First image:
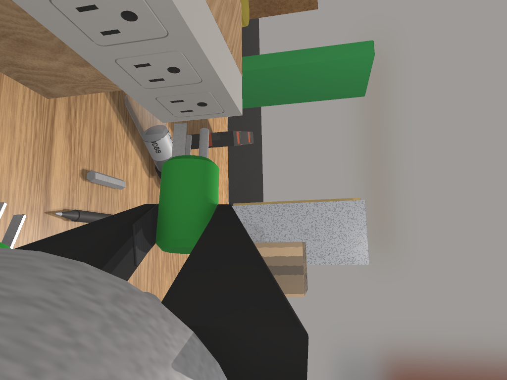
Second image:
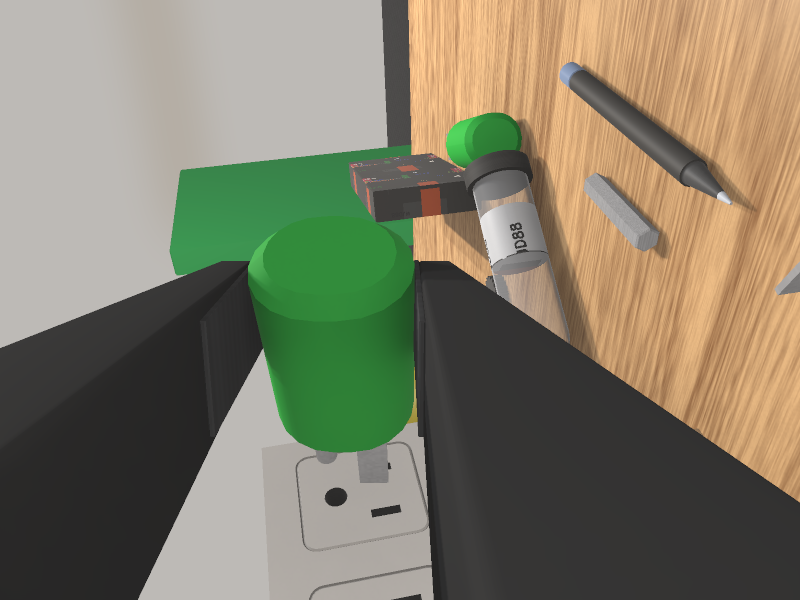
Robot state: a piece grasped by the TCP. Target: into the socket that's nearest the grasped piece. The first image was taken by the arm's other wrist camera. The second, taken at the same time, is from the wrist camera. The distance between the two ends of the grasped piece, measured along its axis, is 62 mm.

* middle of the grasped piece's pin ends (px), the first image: [193, 129]
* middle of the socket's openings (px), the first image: [191, 105]
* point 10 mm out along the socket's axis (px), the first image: [191, 123]
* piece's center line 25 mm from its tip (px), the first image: [190, 174]
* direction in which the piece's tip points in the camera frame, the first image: [0.00, -0.95, 0.32]
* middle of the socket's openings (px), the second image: [360, 492]
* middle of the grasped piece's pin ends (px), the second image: [352, 455]
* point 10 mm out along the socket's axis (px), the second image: [357, 466]
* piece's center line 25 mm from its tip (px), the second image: [345, 390]
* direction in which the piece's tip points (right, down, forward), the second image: [0.01, 0.70, 0.72]
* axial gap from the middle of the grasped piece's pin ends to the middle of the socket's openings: 13 mm
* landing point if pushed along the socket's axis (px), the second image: [356, 490]
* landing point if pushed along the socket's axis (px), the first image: [193, 106]

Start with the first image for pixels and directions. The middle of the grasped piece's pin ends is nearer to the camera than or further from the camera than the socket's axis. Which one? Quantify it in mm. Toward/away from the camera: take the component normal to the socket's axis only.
0 mm

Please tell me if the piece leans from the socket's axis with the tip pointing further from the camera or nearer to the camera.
further

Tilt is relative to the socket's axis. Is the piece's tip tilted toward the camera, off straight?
No.

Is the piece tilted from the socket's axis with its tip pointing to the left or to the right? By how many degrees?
2 degrees right

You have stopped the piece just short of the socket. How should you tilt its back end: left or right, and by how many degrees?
Right, 2°

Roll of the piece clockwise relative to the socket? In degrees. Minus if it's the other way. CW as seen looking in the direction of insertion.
11

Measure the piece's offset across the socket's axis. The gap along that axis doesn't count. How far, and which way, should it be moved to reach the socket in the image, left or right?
1 mm left

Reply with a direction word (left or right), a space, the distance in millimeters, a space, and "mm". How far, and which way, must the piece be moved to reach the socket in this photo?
left 1 mm
